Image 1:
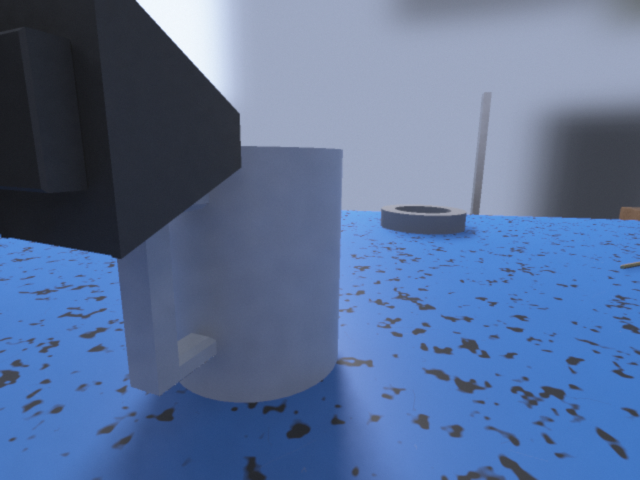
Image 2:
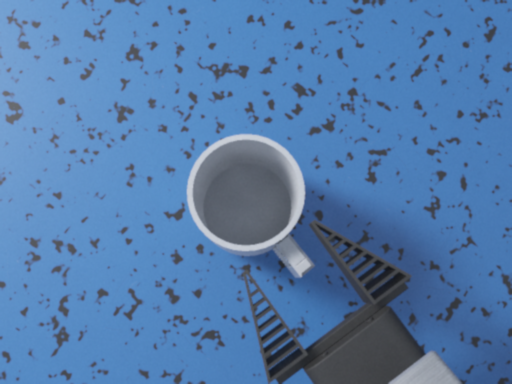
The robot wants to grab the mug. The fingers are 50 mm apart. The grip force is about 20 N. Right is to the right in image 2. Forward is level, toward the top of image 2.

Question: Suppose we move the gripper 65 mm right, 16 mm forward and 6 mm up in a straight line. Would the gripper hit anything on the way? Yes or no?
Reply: No
